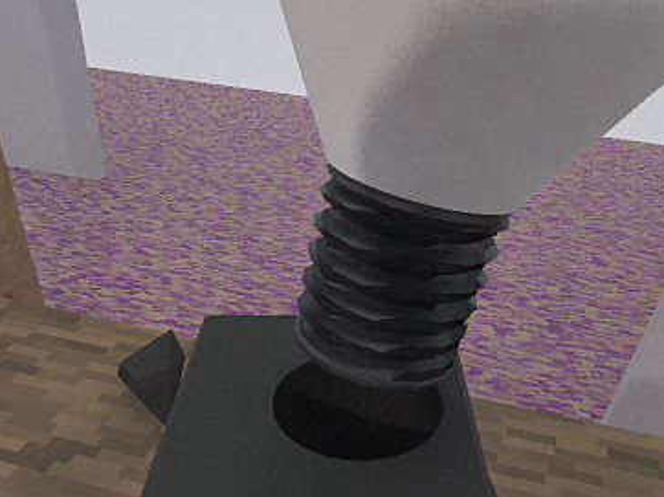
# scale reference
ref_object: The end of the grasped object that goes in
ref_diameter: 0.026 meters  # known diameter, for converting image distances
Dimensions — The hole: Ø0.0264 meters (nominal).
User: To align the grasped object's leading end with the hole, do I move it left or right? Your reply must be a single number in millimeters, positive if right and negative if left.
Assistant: -1.8

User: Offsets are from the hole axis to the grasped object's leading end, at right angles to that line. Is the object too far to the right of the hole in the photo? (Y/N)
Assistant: Y

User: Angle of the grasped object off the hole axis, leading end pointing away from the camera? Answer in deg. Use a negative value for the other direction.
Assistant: -6

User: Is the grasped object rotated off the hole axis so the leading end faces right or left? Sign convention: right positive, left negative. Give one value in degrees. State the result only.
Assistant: -12

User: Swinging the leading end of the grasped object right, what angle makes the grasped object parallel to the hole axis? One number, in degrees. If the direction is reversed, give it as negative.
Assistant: 12

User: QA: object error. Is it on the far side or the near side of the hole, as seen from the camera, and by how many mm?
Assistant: Far side, 6.5 mm

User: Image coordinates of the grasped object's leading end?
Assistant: [371, 348]

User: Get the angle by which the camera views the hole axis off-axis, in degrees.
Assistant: 51

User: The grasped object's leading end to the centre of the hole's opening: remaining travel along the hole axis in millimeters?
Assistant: 5.5 mm

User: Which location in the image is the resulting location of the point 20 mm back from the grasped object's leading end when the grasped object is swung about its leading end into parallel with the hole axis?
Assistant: [378, 223]

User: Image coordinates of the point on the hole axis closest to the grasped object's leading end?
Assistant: [358, 372]

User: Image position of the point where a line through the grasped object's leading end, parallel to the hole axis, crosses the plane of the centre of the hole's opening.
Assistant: [369, 376]
